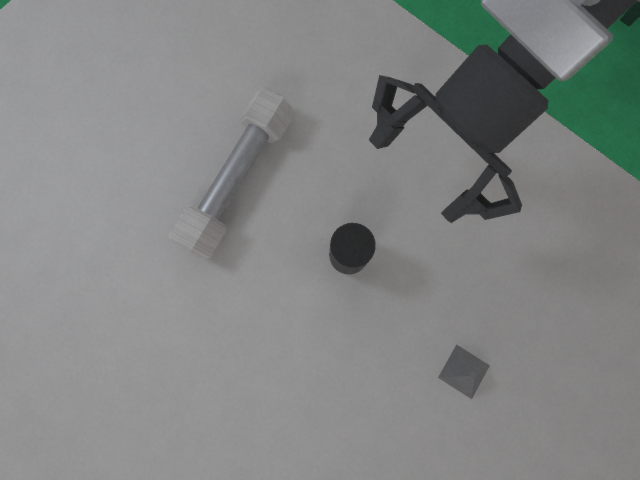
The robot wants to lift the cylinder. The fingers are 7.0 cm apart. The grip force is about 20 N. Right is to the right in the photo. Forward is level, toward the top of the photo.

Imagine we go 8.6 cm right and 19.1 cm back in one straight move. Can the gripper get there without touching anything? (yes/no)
yes
